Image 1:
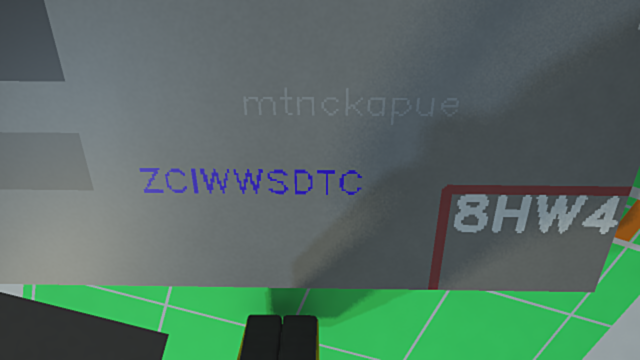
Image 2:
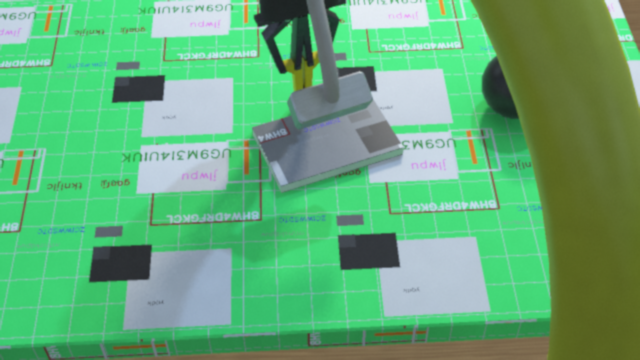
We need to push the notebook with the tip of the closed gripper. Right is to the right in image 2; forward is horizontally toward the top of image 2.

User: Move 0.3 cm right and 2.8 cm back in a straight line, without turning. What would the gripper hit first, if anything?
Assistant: The notebook
